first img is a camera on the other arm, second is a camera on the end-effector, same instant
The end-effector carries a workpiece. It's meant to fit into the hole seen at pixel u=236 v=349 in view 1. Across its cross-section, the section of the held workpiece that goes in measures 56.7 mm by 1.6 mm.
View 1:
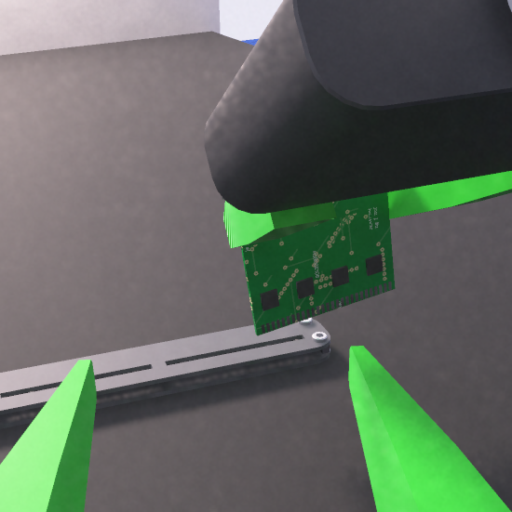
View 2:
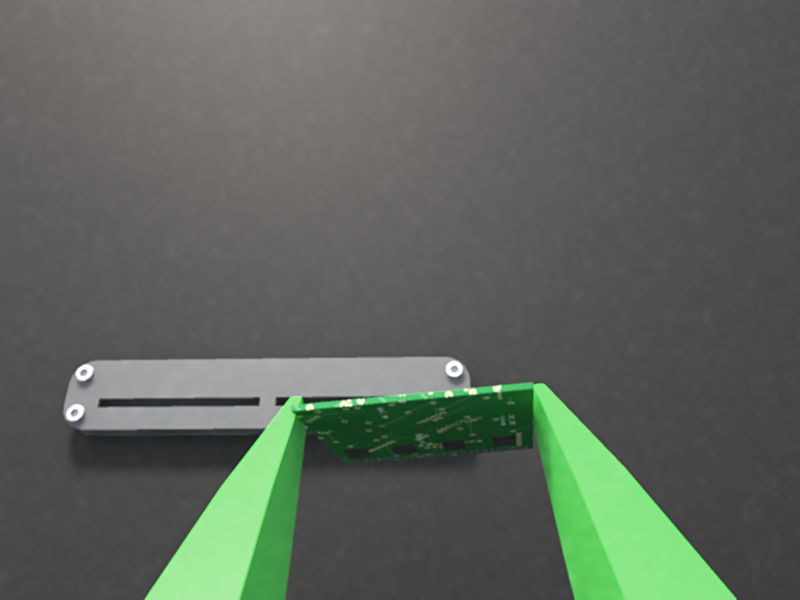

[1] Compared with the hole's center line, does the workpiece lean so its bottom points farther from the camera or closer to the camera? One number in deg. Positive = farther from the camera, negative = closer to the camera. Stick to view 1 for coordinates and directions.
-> 3

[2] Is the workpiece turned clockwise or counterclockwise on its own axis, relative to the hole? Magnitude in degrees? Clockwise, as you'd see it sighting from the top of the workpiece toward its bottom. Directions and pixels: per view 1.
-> Counterclockwise, 3°

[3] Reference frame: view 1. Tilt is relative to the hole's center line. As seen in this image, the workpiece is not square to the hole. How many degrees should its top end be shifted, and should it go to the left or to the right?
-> 7 degrees, to the right

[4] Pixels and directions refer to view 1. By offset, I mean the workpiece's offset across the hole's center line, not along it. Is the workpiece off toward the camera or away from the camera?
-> toward the camera

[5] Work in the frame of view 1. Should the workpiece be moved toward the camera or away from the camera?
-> away from the camera
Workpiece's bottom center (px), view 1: (326, 311)
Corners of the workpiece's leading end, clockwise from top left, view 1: (257, 333), (390, 288), (393, 289), (259, 335)
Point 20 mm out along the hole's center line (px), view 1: (234, 305)
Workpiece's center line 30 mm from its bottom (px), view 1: (317, 239)
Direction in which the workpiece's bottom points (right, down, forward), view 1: [0.17, 0.88, 0.44]
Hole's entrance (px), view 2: (357, 400)
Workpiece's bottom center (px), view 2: (437, 454)
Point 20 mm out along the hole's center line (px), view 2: (351, 381)
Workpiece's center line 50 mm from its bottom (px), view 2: (412, 403)
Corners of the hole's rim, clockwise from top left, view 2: (275, 397), (440, 395), (440, 404), (275, 405)
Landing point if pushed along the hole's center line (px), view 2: (436, 472)
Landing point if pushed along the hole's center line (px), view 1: (325, 368)
